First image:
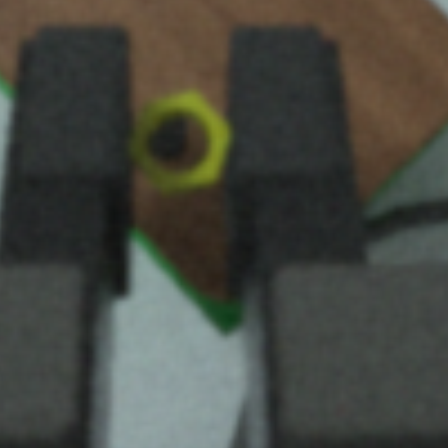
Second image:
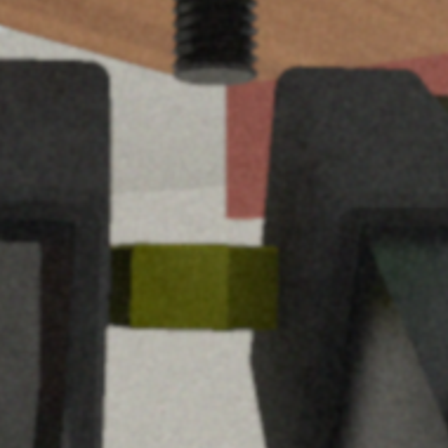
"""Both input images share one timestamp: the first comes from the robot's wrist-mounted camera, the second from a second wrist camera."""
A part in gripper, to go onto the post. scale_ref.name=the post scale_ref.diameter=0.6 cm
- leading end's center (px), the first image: (179, 148)
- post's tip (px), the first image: (164, 126)
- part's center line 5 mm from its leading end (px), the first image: (179, 141)
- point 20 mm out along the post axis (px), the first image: (161, 98)
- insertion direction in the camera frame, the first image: [0.00, 0.17, 0.98]
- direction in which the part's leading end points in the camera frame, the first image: [0.00, 0.21, 0.98]
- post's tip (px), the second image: (215, 77)
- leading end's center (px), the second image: (191, 245)
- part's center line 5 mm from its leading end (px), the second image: (189, 326)
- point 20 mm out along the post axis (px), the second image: (211, 379)
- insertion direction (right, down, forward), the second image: [0.03, -0.97, 0.22]
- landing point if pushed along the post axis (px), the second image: (193, 62)
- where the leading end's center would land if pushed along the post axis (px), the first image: (179, 159)

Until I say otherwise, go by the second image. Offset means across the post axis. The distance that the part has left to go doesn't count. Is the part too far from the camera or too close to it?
Too close to the camera, by 4 mm.

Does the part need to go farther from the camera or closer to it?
Farther from the camera, by 4 mm.

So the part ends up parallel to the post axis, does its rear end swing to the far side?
no

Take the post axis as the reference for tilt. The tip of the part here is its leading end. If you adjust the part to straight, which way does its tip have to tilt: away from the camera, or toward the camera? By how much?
Away from the camera, 2 degrees

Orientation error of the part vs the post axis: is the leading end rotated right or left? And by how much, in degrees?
0 deg
